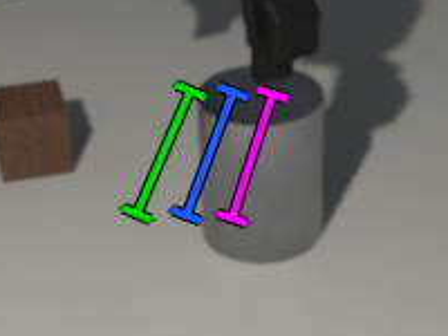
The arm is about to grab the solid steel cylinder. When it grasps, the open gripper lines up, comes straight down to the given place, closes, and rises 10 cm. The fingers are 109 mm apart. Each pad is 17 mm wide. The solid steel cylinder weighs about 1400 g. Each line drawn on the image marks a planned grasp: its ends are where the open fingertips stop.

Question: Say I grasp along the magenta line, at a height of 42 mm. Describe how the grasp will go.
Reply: It's held firmly, and lifts cleanly.
